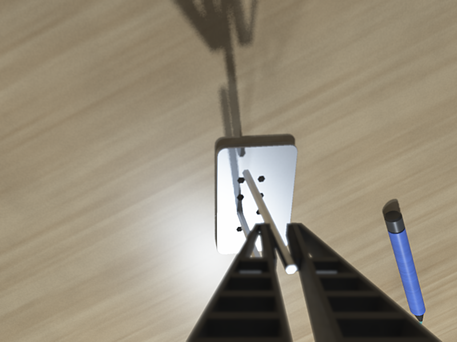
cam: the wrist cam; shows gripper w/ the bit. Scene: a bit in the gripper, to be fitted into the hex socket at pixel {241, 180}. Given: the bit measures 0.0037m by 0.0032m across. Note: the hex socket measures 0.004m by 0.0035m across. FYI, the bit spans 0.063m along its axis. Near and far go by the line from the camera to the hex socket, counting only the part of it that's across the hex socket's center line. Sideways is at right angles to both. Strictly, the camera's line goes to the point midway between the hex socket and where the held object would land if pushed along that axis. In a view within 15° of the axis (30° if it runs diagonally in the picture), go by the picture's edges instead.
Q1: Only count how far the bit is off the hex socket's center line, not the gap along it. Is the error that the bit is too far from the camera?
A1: No
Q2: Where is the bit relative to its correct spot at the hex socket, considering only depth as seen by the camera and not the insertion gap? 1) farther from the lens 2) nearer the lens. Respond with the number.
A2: 2
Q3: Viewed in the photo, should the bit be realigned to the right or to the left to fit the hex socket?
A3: Left
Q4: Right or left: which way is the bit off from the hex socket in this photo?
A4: It's off to the right.
